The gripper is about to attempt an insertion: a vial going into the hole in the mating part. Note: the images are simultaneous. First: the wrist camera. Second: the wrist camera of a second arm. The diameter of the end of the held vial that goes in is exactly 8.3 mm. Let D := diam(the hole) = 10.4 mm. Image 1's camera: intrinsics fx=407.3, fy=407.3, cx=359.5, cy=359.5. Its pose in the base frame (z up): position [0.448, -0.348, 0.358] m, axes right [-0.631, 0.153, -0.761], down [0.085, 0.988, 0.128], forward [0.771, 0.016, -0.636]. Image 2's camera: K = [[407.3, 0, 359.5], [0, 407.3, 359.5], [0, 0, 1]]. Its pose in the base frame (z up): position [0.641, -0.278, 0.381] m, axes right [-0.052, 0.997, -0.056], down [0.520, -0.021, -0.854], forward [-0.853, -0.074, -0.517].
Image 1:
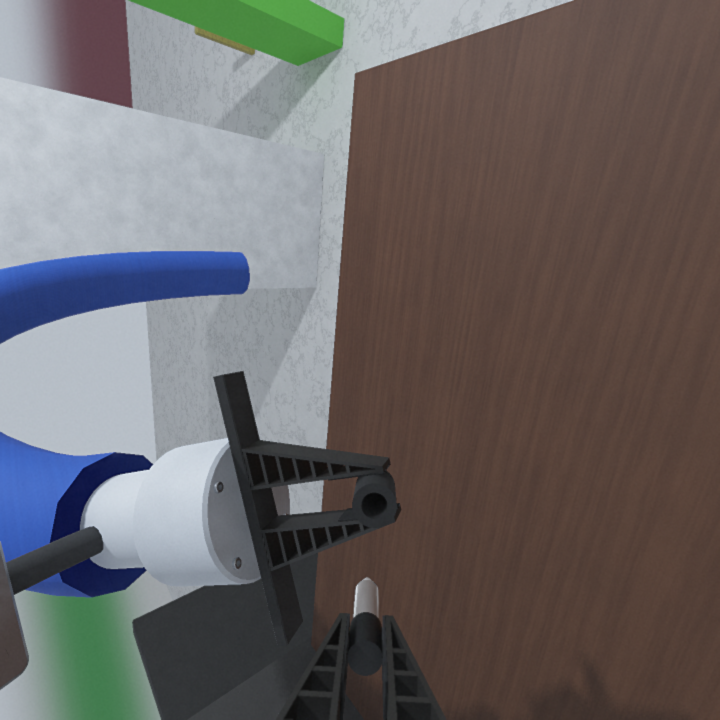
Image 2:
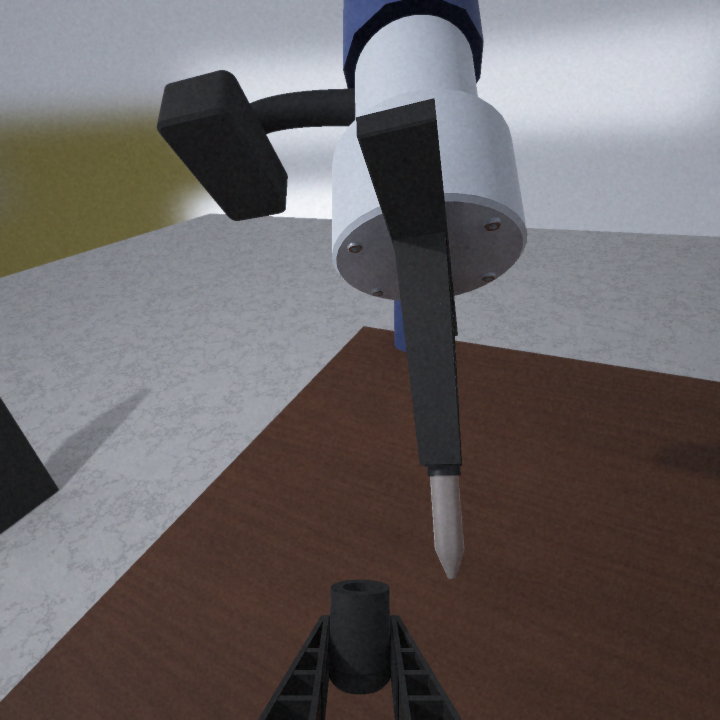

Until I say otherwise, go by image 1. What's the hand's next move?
Move the vial 1 mm right and 27 mm to the near side. Then push it straight in.
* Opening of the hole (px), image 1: (374, 505)
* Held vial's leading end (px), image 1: (367, 580)
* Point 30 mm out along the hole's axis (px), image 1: (372, 541)
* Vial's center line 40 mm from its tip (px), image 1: (365, 656)
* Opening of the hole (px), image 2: (359, 586)
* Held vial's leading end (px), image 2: (451, 578)
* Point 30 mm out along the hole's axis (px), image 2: (359, 482)
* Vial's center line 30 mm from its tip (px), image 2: (443, 468)
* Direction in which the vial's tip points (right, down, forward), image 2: [0.02, 0.95, -0.30]
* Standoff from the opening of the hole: 4 mm
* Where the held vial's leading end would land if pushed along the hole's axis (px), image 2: (452, 595)
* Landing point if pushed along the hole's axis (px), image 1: (367, 574)
